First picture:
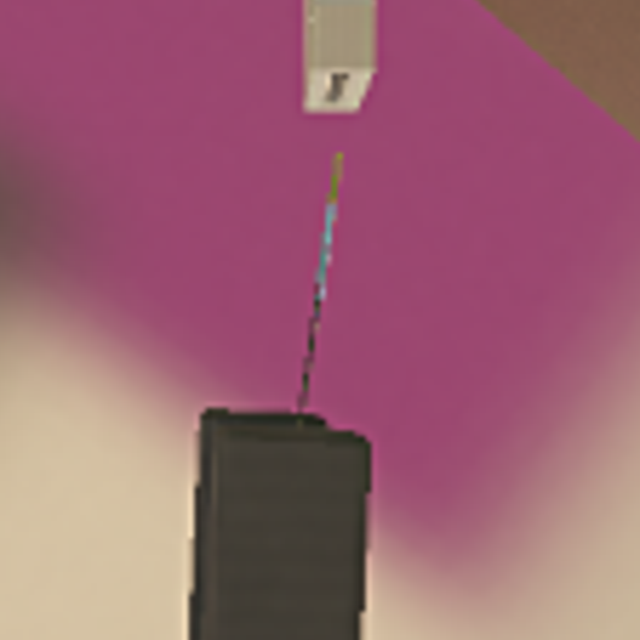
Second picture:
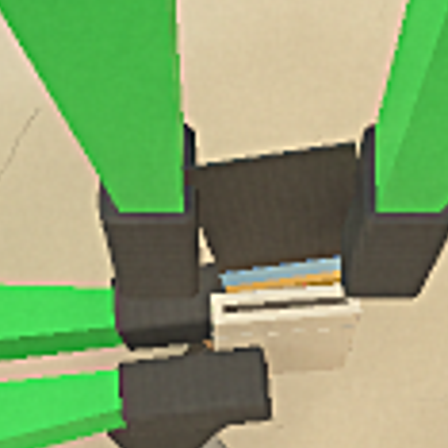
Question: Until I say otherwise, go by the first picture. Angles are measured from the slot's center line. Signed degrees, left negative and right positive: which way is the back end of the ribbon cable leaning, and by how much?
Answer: -8°
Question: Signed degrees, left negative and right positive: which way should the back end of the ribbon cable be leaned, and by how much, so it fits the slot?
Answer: +8°
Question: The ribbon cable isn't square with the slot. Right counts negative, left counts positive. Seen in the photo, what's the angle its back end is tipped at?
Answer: 8°
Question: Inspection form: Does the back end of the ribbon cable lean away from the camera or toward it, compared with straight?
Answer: The back end leans 7° toward the camera.
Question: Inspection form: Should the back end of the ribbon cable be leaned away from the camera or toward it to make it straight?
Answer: The back end should be leaned 7° away from the camera.
